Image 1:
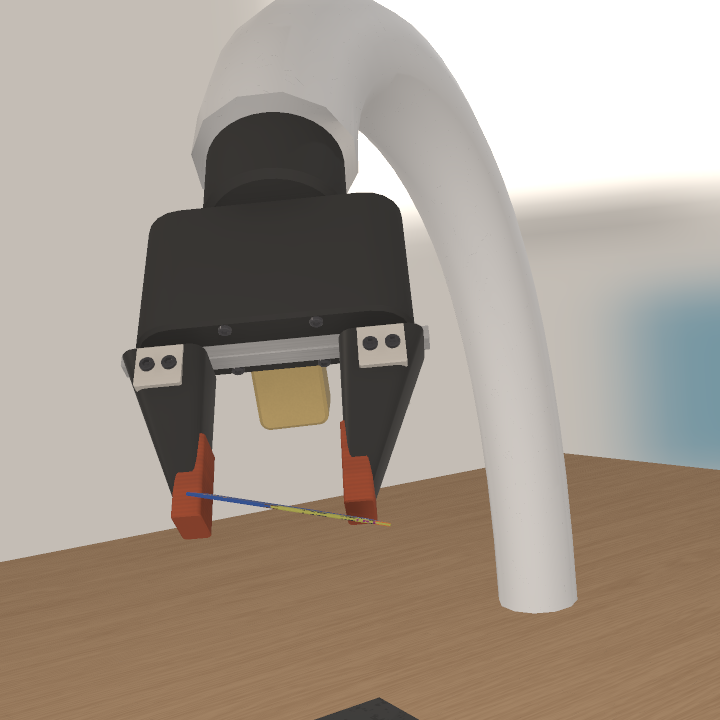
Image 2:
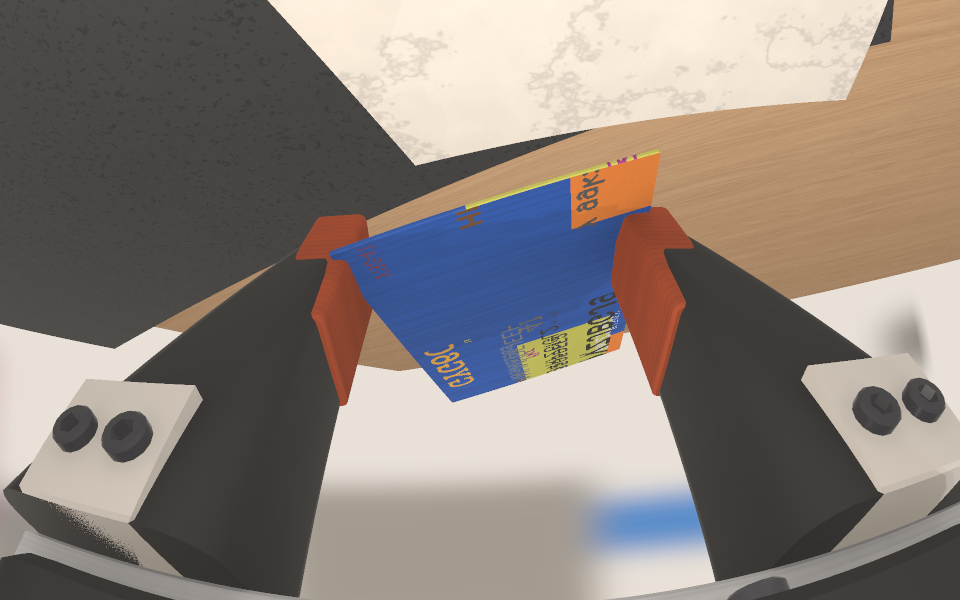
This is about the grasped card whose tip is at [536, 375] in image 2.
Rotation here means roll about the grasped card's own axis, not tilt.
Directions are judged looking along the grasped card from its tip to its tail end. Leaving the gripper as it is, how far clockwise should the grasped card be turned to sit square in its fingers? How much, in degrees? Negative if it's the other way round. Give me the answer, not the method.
-14
